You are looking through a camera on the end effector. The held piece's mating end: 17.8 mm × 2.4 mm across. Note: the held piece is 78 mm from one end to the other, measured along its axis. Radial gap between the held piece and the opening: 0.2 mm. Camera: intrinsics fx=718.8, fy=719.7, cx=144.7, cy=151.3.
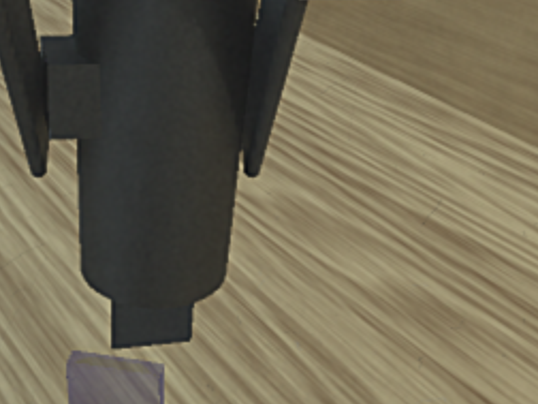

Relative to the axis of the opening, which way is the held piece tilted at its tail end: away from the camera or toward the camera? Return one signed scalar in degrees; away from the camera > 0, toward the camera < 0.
-1

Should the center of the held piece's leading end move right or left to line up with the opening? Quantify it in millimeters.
Left, 8 mm

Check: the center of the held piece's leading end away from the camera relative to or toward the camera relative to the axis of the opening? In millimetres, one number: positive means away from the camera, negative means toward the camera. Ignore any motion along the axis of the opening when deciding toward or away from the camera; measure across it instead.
-1

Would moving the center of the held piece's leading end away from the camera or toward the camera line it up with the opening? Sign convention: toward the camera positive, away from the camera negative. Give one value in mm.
-1

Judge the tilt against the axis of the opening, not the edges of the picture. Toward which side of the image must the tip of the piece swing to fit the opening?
Right

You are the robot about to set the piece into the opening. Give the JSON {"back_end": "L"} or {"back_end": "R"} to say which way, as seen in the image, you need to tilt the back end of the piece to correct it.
{"back_end": "L"}

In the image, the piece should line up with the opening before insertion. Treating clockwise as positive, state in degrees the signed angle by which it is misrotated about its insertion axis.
-25°

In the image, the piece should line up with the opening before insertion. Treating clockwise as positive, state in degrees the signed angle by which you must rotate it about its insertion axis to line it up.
+25°

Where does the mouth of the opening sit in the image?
(114, 364)

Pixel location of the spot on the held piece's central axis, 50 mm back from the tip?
(159, 128)

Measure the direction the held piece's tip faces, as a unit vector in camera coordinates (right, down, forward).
[-0.03, 0.91, 0.40]

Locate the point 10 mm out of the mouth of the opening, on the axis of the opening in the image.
(113, 327)

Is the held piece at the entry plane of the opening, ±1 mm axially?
No

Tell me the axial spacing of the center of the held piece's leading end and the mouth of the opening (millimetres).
6 mm

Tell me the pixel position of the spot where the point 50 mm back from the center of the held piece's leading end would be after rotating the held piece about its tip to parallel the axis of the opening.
(147, 127)

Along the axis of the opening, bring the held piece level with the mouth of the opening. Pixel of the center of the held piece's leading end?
(150, 365)

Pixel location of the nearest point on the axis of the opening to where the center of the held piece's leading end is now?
(113, 341)
